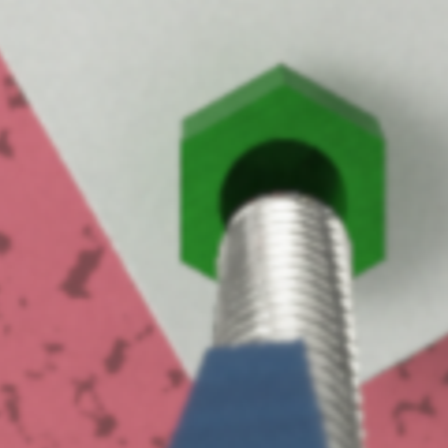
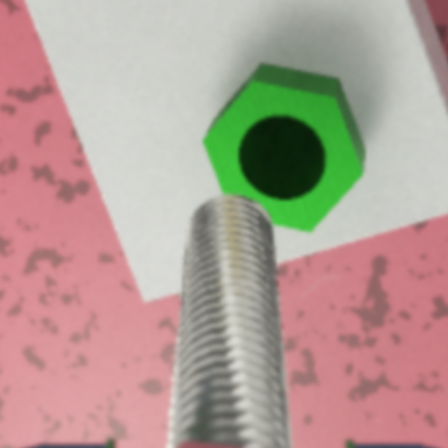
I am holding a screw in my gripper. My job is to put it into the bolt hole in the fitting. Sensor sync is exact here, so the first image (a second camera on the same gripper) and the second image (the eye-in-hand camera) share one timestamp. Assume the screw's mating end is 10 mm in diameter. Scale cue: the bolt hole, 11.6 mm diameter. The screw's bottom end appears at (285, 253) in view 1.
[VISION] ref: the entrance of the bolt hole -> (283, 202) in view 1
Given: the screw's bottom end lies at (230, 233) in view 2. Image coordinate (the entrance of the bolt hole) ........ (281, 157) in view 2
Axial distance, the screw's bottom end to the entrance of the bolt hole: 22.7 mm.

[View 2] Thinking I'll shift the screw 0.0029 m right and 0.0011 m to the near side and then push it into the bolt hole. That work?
Not yet. Swing the screw's tail end 10 degrees left, pivoting on its leading end. Then make that move, and slide it straight in.
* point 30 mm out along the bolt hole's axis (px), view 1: (298, 330)
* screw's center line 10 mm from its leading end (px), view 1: (284, 325)
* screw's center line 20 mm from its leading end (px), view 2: (230, 343)
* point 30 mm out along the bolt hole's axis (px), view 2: (248, 264)
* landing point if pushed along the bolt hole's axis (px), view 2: (258, 157)
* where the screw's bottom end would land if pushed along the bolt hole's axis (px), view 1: (276, 168)

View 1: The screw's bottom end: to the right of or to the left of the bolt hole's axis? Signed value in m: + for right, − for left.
-0.0003
